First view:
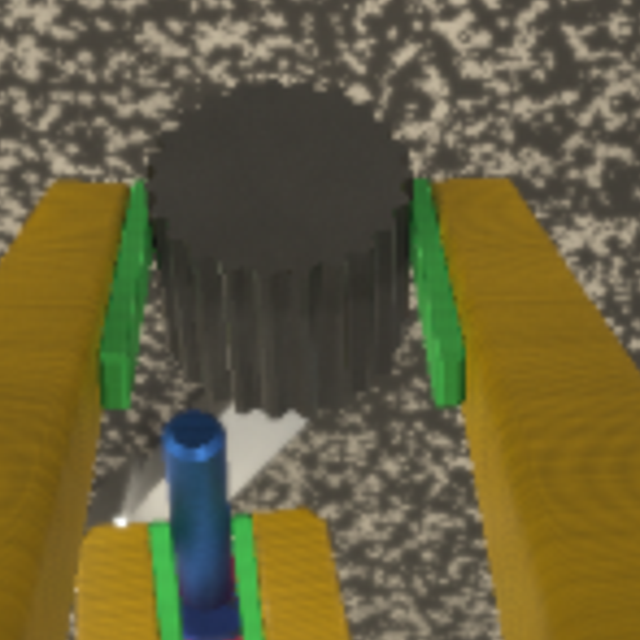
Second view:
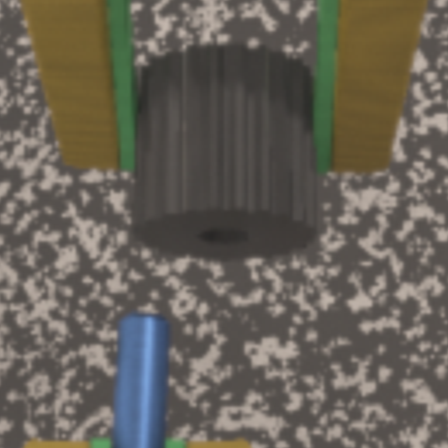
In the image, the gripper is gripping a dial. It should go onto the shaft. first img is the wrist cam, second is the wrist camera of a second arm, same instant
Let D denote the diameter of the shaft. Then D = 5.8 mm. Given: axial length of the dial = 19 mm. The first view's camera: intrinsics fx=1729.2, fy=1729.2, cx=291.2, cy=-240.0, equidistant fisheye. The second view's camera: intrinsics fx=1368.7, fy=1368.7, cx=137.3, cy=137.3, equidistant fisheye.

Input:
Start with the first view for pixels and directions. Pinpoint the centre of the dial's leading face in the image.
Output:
(285, 320)

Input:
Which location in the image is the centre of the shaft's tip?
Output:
(193, 430)

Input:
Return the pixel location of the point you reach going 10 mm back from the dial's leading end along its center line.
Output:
(282, 248)

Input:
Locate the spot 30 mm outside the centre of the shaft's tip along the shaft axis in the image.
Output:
(177, 210)

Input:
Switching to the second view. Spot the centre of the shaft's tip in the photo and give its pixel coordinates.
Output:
(145, 316)

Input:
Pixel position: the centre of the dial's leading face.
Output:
(225, 236)

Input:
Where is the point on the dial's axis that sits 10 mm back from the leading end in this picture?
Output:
(225, 153)

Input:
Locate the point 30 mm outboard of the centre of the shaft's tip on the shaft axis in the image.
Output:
(158, 66)

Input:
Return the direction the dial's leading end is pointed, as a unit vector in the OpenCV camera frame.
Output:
[-0.02, 0.93, -0.36]

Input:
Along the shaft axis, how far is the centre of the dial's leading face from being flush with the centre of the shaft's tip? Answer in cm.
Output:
1.1 cm

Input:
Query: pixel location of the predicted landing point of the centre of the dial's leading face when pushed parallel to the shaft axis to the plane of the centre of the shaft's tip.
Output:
(222, 328)

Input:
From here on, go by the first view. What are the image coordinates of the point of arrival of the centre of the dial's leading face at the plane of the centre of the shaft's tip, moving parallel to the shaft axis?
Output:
(286, 392)

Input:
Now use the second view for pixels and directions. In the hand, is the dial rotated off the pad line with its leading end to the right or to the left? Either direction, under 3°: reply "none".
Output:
none

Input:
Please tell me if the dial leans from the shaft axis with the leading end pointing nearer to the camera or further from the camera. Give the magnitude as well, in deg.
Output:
1° further

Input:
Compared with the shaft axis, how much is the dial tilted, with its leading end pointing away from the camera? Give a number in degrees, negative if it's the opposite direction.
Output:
+1

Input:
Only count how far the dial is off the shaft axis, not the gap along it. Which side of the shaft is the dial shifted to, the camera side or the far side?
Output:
The far side, 4 mm.

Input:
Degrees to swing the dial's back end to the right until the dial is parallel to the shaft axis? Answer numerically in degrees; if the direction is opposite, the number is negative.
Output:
+2
